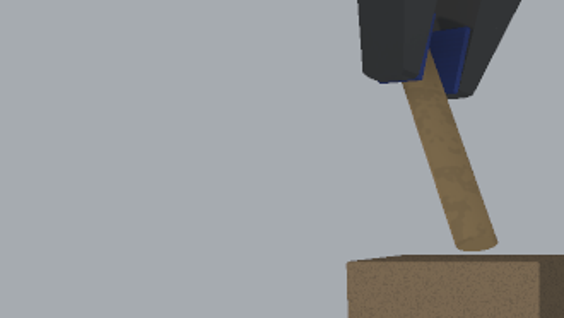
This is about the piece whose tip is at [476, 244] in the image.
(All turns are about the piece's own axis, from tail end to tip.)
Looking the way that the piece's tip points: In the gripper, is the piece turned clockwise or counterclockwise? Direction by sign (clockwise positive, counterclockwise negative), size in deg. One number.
+21

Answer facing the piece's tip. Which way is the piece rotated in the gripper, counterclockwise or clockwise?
Counterclockwise

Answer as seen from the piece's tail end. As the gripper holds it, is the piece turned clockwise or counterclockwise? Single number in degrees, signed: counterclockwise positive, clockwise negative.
-21
